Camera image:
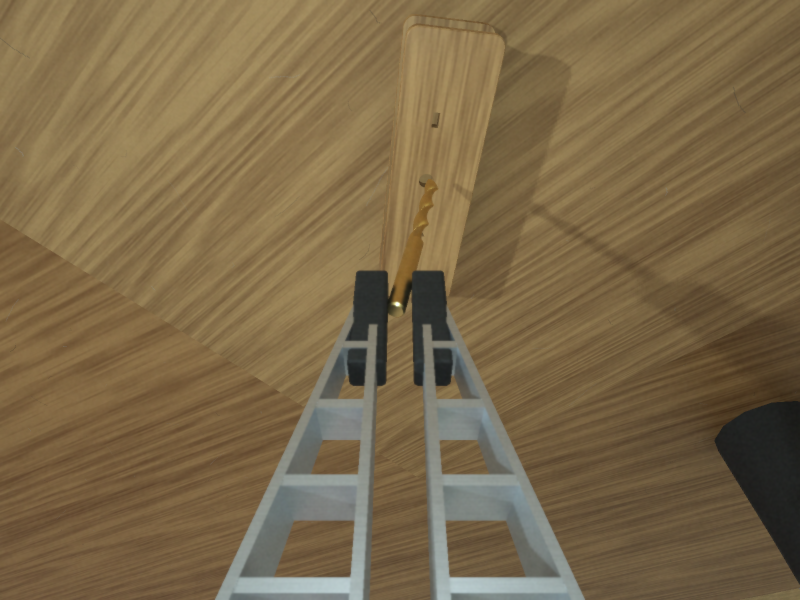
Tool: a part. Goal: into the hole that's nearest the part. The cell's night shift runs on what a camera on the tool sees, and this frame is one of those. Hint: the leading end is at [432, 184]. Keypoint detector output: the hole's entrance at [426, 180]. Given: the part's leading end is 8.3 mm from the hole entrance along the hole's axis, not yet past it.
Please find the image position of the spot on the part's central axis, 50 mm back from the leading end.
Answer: [411, 256]

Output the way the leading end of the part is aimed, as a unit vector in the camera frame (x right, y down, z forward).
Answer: [0.18, -0.63, 0.76]

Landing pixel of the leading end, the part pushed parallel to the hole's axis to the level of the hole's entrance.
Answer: [430, 174]

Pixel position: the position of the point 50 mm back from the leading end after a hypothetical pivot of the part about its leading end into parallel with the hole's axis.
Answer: [447, 256]

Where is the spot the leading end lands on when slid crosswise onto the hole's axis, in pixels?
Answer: [427, 190]

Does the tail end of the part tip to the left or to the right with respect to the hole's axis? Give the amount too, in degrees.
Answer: Left, 12.6°

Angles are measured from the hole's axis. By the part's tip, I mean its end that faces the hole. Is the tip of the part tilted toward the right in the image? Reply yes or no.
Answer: yes

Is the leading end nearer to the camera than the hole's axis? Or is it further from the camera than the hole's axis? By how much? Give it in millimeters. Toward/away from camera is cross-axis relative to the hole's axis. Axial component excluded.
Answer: Nearer, 2.1 mm

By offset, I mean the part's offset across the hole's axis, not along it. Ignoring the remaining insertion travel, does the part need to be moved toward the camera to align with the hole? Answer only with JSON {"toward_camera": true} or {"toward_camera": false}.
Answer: {"toward_camera": false}

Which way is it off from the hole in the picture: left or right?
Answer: Right

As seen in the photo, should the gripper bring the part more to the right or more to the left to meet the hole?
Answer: It should bring it more to the left.

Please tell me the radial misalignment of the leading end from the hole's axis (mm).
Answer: 3.1 mm
